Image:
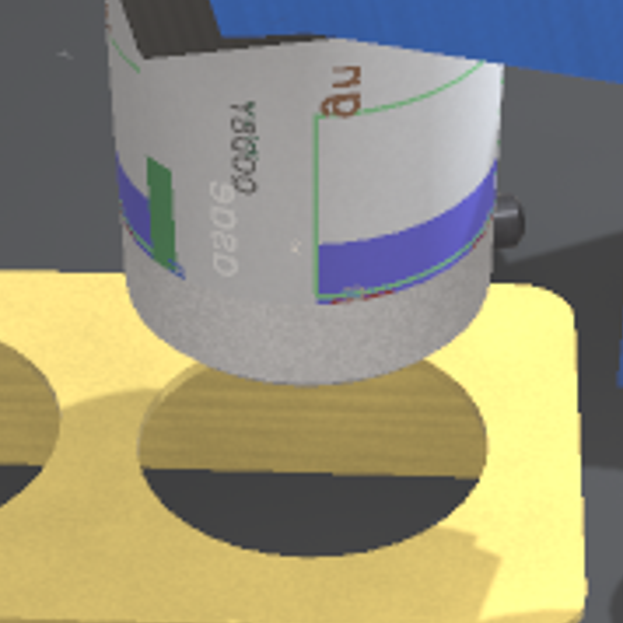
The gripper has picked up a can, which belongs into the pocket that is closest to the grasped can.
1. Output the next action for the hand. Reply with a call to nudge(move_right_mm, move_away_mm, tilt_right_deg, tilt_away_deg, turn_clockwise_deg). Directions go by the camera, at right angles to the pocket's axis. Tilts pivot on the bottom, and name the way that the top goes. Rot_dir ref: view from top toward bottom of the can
nudge(0.4, -0.1, 0, 0, 0)
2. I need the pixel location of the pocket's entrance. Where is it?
x=312, y=440
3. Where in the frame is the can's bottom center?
x=308, y=284
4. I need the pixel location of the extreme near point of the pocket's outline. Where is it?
x=313, y=557
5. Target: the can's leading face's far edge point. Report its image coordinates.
x=307, y=191
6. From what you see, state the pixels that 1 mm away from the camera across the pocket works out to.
5.0
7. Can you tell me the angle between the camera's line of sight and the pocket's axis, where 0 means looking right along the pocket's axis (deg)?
51
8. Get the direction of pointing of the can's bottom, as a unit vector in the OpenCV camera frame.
[0.00, 0.69, 0.72]
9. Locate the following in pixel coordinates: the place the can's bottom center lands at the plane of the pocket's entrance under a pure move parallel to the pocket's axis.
x=309, y=439
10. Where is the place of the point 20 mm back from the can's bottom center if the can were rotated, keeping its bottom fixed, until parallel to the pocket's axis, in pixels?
x=307, y=138
